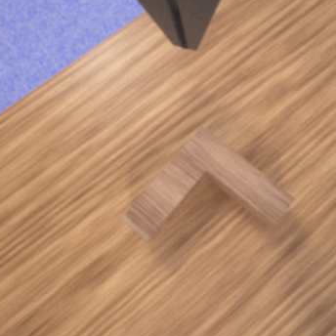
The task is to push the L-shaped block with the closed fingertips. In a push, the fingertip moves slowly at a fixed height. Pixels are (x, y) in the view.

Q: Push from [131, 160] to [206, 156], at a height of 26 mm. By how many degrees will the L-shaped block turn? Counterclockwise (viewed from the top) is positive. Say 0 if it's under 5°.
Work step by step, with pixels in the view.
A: In the view, it goes mostly right.
The center of mass is at [206, 185].
The push's line passes above the center of mass.
Pushing right, above the center of mass, turns it clockwise.
Answer: -16
